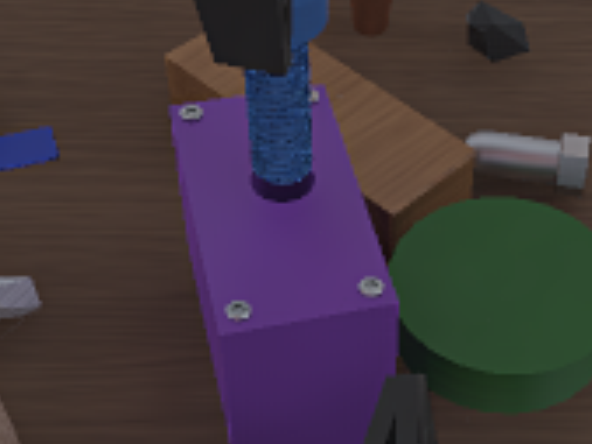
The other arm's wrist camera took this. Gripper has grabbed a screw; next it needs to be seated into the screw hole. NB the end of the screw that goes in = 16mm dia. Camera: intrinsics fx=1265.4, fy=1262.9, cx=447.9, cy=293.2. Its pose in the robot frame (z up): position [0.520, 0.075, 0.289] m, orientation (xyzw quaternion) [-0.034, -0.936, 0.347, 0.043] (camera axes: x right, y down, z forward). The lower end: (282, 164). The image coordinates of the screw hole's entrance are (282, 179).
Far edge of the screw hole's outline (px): (281, 157)
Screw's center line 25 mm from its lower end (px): (277, 88)
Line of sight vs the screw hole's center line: 46°
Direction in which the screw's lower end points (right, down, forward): [-0.06, 0.65, 0.75]
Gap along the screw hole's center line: 0.0054 m
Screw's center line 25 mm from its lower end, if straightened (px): (278, 88)
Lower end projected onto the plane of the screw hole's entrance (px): (283, 179)
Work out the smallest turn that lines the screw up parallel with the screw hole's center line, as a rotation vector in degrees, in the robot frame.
[0, 0, 0]
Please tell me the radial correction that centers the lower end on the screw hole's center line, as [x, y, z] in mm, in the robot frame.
[0.1, 0.1, 0.0]
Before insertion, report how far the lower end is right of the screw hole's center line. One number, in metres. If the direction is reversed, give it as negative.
0.0001
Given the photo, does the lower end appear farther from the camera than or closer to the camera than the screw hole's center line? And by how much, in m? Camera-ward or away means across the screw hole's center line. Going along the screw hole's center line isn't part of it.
Farther, 0.0001 m
